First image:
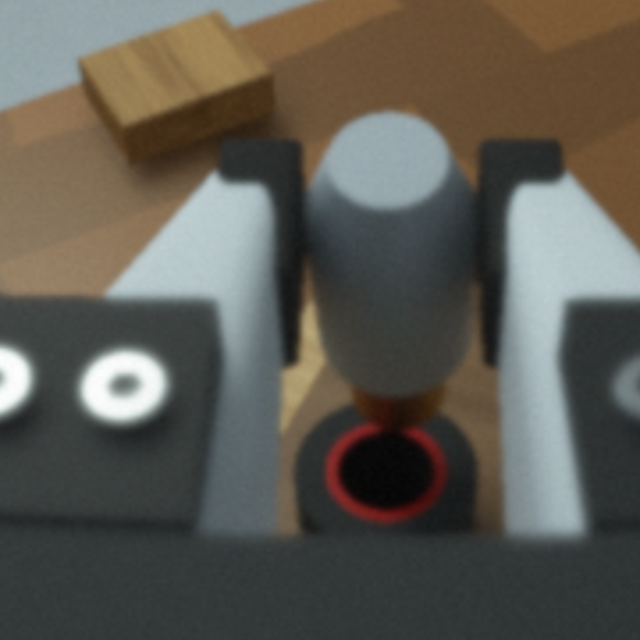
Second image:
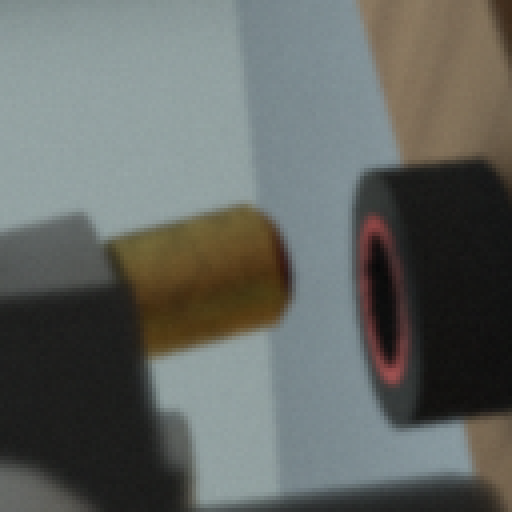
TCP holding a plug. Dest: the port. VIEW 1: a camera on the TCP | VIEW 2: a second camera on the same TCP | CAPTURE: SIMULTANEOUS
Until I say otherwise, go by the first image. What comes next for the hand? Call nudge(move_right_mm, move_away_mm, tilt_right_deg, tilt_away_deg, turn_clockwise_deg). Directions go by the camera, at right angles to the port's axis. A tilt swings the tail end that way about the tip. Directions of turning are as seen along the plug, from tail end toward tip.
nudge(-1.3, -4.4, 1, 10, 0)
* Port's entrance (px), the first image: (386, 470)
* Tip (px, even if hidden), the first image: (398, 396)
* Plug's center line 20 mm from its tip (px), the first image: (394, 294)
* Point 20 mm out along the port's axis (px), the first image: (385, 352)
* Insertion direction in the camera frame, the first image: [0.00, 0.75, 0.66]
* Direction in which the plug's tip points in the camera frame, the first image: [0.03, 0.63, 0.78]
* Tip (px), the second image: (278, 259)
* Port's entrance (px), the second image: (383, 299)
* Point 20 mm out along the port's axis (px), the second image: (123, 332)
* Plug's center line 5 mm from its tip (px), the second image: (217, 276)
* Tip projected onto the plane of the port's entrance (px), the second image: (369, 248)
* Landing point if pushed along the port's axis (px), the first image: (398, 436)
